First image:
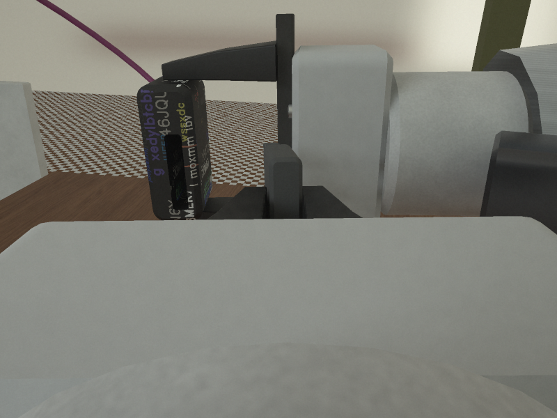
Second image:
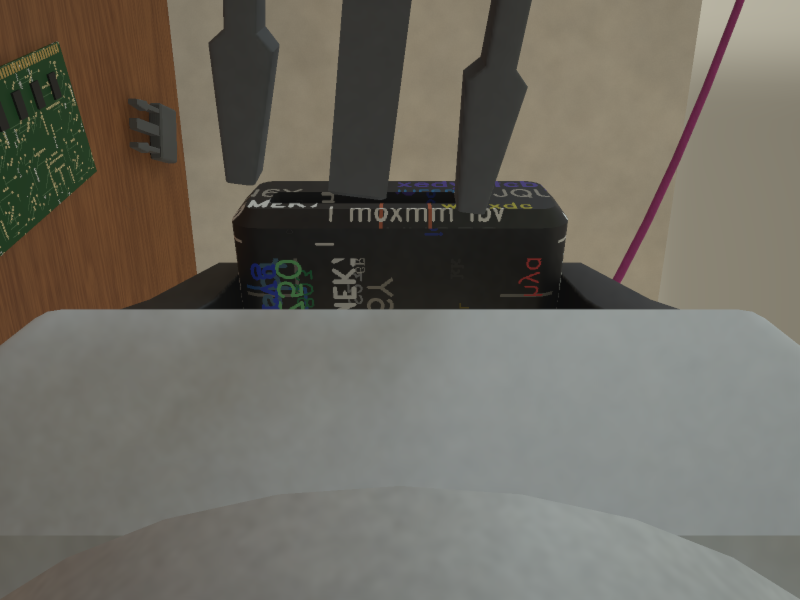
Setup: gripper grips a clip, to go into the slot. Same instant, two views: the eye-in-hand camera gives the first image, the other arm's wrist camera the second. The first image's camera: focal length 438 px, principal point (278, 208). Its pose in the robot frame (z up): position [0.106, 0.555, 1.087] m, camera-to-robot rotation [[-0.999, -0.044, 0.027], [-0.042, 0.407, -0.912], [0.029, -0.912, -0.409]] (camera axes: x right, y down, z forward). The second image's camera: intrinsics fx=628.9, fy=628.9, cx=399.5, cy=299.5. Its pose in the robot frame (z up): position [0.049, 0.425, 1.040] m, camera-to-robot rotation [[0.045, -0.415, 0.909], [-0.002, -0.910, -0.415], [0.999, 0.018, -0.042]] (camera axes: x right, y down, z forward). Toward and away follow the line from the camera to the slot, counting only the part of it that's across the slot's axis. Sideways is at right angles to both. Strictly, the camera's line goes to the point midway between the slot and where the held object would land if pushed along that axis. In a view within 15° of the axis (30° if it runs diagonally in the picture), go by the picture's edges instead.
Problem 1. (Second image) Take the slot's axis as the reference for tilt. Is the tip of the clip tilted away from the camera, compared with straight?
Yes
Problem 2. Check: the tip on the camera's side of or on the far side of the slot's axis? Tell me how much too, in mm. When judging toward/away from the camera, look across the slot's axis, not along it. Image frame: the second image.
37 mm to the camera's side
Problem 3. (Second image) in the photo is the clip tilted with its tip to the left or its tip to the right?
left
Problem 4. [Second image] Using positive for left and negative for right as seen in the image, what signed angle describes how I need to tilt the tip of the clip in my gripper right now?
-7.2°
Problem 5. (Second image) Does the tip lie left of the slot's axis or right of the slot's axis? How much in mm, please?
1 mm left
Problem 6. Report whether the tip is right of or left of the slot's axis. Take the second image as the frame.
Left
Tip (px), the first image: (271, 179)
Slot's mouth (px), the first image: (176, 173)
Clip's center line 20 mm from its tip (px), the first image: (276, 193)
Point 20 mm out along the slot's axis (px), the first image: (164, 192)
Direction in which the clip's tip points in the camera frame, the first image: [-0.09, -0.28, 0.96]
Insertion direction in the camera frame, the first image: [0.00, -0.41, 0.91]
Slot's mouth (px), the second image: (364, 197)
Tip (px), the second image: (358, 189)
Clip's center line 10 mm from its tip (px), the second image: (368, 92)
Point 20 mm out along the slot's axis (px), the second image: (361, 70)
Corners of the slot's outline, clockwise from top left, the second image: (275, 191), (455, 191), (459, 203), (268, 203)
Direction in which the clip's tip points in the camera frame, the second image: [-0.13, 0.84, 0.53]
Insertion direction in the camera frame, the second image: [0.00, 0.89, 0.45]
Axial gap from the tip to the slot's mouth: 13 mm
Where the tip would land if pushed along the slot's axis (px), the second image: (361, 296)
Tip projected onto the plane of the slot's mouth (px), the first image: (271, 168)
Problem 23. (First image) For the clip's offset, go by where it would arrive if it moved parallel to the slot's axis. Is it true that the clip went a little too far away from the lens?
No
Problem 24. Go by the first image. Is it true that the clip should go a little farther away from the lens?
Yes
